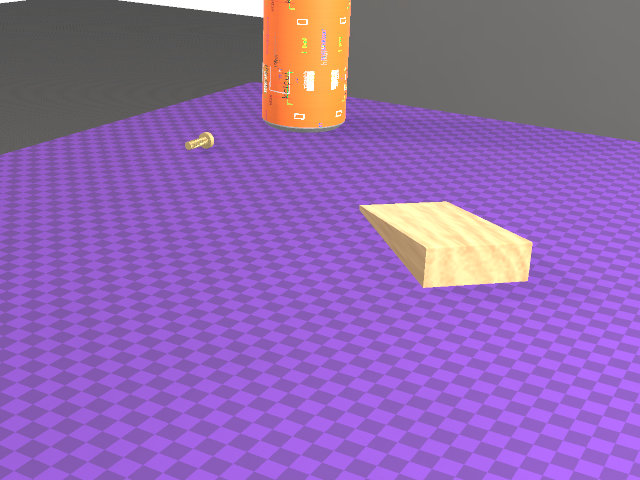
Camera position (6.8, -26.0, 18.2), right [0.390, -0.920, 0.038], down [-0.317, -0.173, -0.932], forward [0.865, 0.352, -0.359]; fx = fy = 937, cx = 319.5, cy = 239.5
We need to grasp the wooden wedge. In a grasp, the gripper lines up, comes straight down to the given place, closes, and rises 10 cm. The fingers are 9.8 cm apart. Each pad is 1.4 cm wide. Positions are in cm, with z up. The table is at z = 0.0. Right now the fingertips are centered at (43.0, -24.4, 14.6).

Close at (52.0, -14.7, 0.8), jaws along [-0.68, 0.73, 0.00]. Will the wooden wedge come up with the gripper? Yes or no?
Yes
